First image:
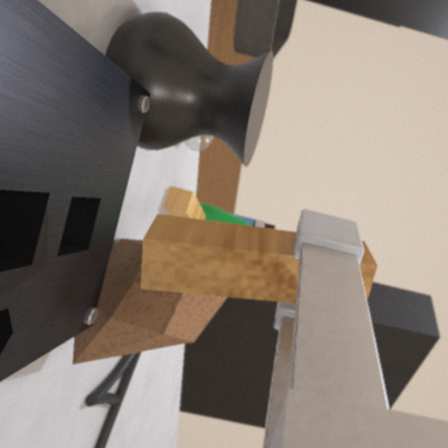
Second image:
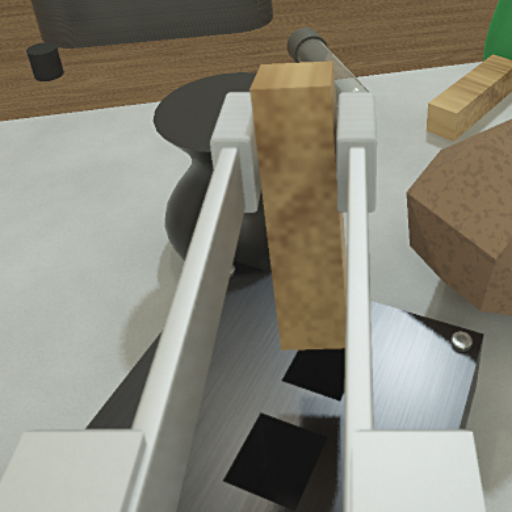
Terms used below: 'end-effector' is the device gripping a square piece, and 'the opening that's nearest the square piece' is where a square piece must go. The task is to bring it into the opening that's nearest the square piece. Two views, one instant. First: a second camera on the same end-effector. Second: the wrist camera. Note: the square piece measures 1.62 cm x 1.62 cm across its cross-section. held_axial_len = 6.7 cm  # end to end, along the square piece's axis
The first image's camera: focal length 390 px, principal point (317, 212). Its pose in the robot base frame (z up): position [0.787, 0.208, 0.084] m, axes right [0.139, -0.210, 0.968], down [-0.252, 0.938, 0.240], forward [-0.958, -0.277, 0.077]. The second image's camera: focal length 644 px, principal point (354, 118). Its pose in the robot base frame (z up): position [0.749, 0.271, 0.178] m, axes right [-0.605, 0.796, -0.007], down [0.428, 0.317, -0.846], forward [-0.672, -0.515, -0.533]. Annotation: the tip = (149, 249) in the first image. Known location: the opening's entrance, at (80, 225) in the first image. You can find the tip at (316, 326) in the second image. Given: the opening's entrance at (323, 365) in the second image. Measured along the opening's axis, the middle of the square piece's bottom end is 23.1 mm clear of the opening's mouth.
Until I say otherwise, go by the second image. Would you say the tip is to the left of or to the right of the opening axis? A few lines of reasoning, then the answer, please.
Tip at (316, 326), opening at (323, 365)
Gap along the axis ≈ 23.1 mm
Pushed straight in, it lands at (320, 383)
Its miss has a component of 4.3 px left
Scale that way ≈ 3.65 px/mm
Offset = 4.3 / 3.65 = 1.2 mm
Answer: Left

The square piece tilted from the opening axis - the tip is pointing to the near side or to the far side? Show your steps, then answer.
If it were straight, the square piece would be seen about 40° from end-on
It's seen about 50° from end-on
Its tail end leans 50 - 40 = 10° to the far side, so its tip points to the near side
Answer: Near side

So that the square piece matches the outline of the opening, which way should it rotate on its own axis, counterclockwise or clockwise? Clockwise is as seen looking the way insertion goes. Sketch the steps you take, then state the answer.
Across its tip, its midline runs from (284, 327) to (348, 324)
Matched to the opening, that would run from (288, 319) to (346, 333)
So it's rolled about 21° counterclockwise
Answer: Clockwise

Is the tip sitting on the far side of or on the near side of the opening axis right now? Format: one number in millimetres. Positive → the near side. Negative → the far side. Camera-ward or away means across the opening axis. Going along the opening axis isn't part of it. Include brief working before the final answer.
The second image: tip at (316, 326), opening at (323, 365)
The first image: tip at (149, 249), opening at (80, 225)
Let g be the gap along the axis, d the offset away from the second image's camera, and s the offset to the right in the second image
s ≈ -1.2 mm
In the second image it looks 9.3 mm out along the axis: 0.6 g + 0.8 d = 9.3
In the first image it looks 18.6 mm out along the axis: 0.9 g + 0.35 d + 0.25 s = 18.6
Solving: g = 23.3 mm, d = -5.8 mm
Answer: 5.8

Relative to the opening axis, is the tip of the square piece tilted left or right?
Right

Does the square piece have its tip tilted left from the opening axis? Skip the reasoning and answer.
No

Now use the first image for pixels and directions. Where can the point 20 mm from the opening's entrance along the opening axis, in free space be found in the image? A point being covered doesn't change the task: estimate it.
(146, 240)

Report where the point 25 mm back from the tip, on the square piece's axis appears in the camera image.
(235, 259)

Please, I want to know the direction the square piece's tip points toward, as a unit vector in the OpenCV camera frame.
[-0.97, -0.14, -0.21]

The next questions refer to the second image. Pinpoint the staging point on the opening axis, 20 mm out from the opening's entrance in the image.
(320, 316)

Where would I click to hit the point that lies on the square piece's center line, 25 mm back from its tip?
(309, 242)

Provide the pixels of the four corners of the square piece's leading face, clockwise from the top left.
(287, 306), (349, 303), (348, 347), (281, 350)

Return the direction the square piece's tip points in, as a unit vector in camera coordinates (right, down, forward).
[0.05, 0.92, 0.39]

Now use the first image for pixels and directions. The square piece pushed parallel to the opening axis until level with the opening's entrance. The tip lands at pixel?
(69, 231)

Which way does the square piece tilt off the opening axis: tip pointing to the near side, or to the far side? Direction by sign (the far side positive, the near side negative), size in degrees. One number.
-7

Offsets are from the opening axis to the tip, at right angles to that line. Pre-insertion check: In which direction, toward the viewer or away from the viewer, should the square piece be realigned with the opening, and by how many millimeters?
Away from the viewer, 5.3 mm

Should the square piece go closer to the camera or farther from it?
Farther
